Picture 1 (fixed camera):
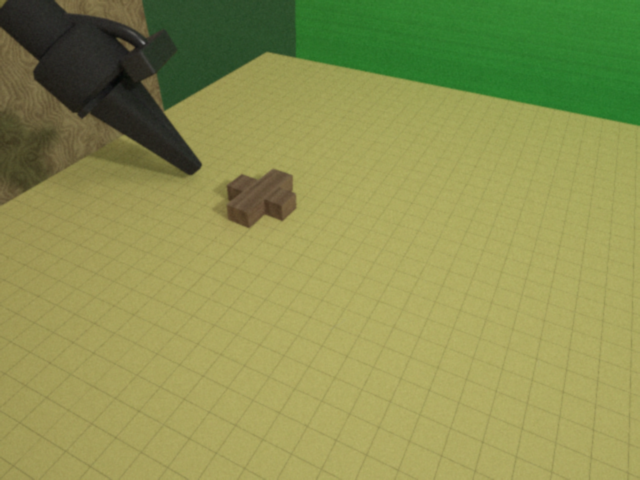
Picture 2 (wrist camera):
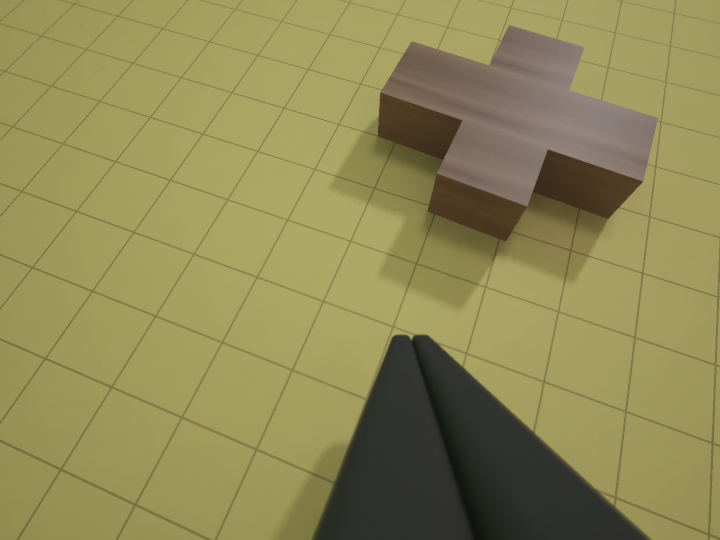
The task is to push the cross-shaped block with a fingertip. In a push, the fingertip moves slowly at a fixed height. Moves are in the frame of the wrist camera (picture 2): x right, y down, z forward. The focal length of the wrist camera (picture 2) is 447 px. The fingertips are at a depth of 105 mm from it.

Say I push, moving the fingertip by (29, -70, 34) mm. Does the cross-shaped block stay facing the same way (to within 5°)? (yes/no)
no

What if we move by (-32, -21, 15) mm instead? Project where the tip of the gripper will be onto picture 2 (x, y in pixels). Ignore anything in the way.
(284, 277)
